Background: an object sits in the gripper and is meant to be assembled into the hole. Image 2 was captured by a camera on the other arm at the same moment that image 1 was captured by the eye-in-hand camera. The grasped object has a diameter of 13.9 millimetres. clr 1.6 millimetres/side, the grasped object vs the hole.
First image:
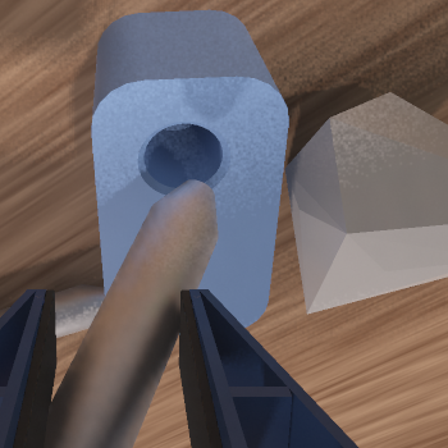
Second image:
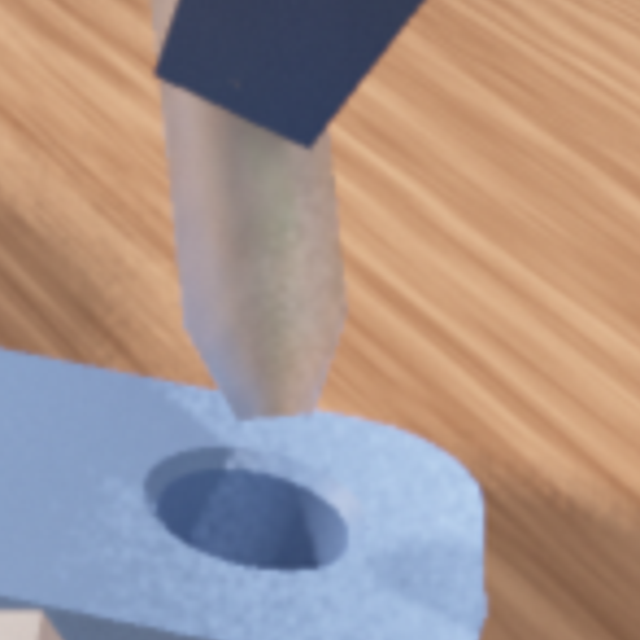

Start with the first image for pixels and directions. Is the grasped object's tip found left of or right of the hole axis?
right

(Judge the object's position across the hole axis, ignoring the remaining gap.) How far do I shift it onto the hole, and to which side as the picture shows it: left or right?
2 mm to the left

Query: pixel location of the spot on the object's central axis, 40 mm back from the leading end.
(108, 386)

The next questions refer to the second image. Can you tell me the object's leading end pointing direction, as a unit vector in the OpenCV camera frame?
[0.10, 0.99, -0.01]

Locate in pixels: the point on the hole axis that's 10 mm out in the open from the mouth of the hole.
(276, 408)

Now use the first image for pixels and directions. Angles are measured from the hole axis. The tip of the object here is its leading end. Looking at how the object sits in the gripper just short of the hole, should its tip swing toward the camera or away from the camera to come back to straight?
Its tip should swing 14° away from the camera.

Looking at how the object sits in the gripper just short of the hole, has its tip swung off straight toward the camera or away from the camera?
Its tip has swung 14° toward the camera.

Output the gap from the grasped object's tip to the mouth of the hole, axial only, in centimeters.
1.0 cm

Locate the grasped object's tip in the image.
(199, 190)

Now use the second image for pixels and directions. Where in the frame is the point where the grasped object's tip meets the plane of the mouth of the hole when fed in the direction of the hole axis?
(253, 517)

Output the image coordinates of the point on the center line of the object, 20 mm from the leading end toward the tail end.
(251, 182)

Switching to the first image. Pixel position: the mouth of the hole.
(184, 160)

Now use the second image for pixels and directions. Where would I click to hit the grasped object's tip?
(275, 417)

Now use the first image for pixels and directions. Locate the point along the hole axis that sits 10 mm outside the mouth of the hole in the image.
(189, 190)

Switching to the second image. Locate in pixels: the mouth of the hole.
(255, 506)

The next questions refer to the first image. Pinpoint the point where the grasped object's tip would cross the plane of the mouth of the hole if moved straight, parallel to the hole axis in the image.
(193, 160)

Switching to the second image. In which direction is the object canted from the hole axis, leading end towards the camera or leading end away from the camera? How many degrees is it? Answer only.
towards, 28°

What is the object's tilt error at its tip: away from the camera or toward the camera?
The tip is off by 28° toward the camera.
